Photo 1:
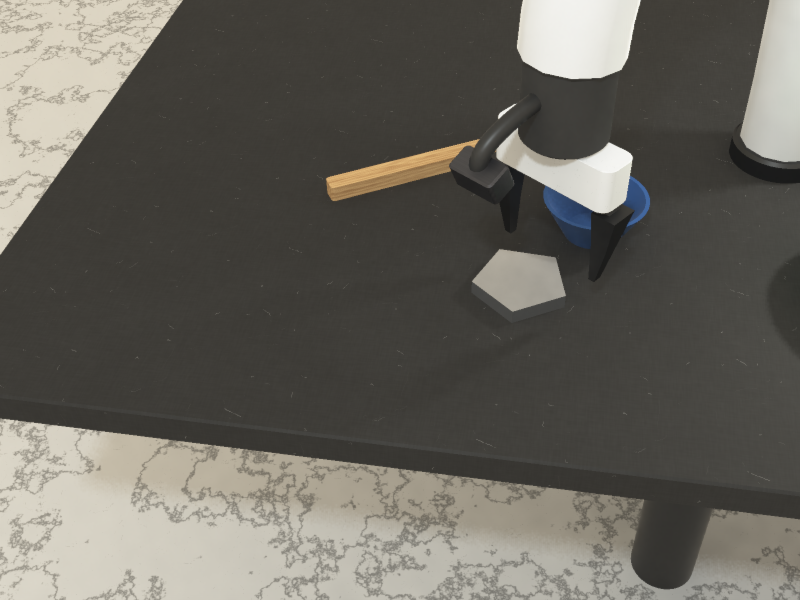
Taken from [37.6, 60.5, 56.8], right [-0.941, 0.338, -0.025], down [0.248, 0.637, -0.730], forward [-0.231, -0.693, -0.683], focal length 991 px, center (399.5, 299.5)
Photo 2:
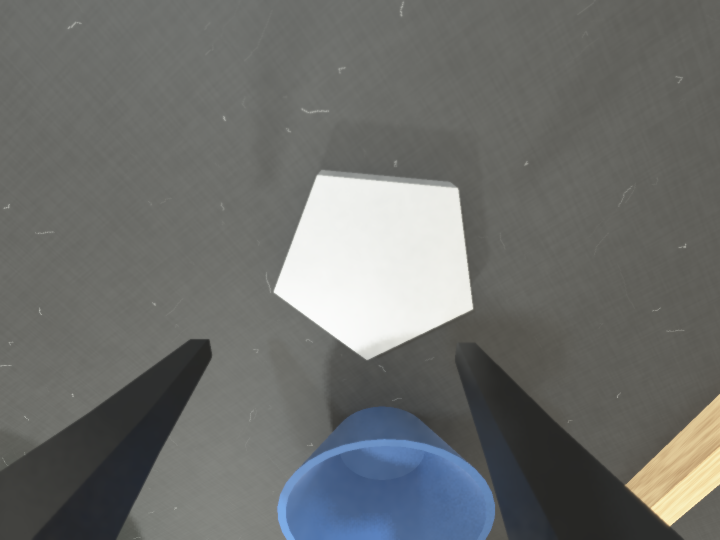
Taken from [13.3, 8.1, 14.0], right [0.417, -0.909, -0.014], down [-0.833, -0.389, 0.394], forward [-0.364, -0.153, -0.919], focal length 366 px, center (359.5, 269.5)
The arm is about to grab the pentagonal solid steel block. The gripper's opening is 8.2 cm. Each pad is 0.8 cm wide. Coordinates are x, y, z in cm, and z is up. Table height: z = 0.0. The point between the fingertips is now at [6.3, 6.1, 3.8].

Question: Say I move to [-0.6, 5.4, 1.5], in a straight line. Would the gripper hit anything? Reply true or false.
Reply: true

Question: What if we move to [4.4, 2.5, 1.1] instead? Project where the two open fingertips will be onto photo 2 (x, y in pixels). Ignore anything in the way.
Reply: [301, 373] and [489, 376]

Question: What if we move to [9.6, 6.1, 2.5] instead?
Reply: [252, 248] and [498, 251]

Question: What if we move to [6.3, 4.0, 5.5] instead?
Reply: [256, 405] and [529, 409]
